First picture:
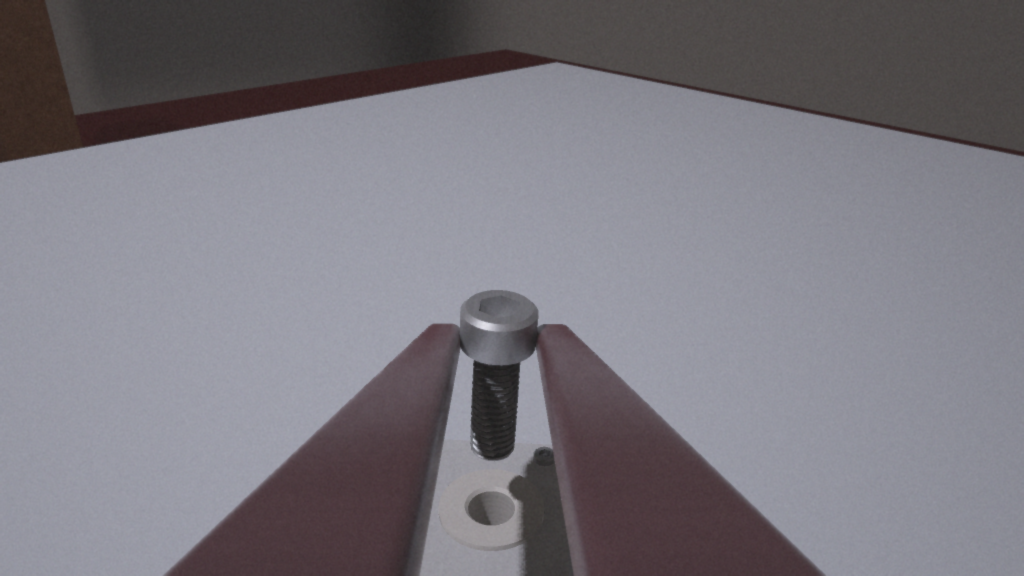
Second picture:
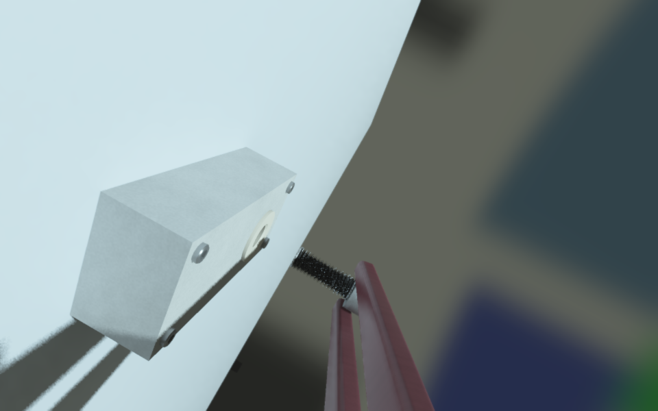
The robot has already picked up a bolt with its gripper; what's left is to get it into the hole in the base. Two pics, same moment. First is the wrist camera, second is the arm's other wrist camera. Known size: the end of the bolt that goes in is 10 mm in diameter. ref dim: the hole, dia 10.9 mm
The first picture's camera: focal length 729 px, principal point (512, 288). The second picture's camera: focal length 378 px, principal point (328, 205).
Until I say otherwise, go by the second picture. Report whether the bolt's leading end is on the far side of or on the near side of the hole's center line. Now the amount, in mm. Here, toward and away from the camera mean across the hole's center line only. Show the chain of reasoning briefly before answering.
The second picture: tip at (295, 256), hole at (260, 236)
The first picture: tip at (492, 447), hole at (491, 505)
Let g be the gap along the axis, d the offset away from the second picture's camera, and s the offset downward in the second picture
s ≈ 0.0 mm
In the second picture it looks 17.0 mm out along the axis: 0.98 g + 0.19 d = 17.0
In the first picture it looks 0.0 mm across the axis (right is positive): 0.55 d + 0.84 s = 0.0
Solving: g = 17.3 mm, d = 0.0 mm
So: 0.0 mm
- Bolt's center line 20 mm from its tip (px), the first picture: (496, 372)
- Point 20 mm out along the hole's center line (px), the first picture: (492, 437)
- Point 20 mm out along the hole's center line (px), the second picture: (301, 259)
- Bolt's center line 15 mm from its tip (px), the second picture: (326, 274)
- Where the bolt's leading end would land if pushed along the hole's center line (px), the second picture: (260, 236)
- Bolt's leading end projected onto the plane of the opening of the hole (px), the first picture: (491, 505)
